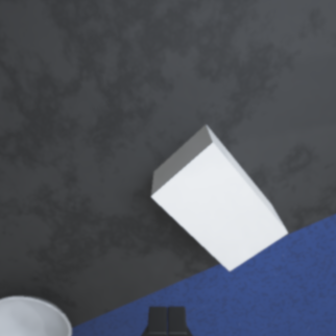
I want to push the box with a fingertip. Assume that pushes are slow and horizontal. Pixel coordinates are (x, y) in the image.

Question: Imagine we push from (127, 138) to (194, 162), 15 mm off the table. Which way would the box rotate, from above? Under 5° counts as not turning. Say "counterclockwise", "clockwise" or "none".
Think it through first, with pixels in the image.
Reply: In the image, it goes mostly right.
The center of mass is at (218, 201). Projected to the push's height, it's at (217, 196).
The push's line passes above the center of mass.
Pushing right, above the center of mass, turns it clockwise.
Answer: clockwise
